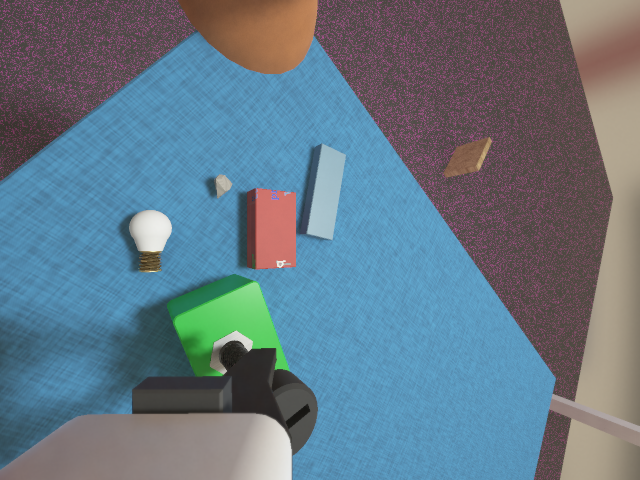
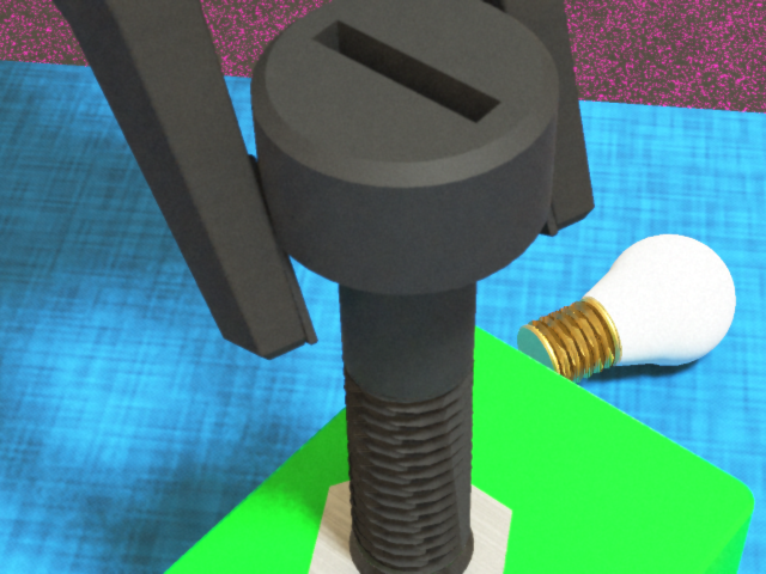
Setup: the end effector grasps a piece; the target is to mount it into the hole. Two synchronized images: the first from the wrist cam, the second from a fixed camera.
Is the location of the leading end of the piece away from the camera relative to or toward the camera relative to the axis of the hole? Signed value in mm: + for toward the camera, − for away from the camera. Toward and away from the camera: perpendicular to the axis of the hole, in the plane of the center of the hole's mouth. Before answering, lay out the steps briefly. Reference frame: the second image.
The second image: leading end at [411, 531], hole at [411, 542]
The first image: leading end at [233, 354], hole at [232, 353]
Let g be the gap along the axis, d the offset away from the second image's camera, and s the offset to the right in the second image
s ≈ 0.0 mm
In the second image it looks 1.5 mm out along the axis: 0.56 g + 0.83 d = 1.5
In the first image it looks 1.1 mm out along the axis: 0.44 g - 0.81 d - 0.39 s = 1.1
Solving: g = 2.6 mm, d = 0.1 mm
So: -0.1
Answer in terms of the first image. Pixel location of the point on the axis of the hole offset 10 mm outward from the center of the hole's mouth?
[236, 359]
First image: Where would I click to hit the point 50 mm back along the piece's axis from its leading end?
[262, 391]
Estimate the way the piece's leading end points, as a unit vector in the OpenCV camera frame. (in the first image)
[-0.55, 0.00, 0.83]
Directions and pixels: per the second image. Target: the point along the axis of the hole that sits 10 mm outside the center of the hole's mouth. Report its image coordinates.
[410, 498]
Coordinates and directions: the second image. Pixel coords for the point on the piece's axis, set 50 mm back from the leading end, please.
[407, 270]
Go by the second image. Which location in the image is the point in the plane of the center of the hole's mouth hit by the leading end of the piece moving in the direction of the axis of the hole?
[411, 541]
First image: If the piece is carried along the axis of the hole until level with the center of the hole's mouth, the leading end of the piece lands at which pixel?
[232, 353]
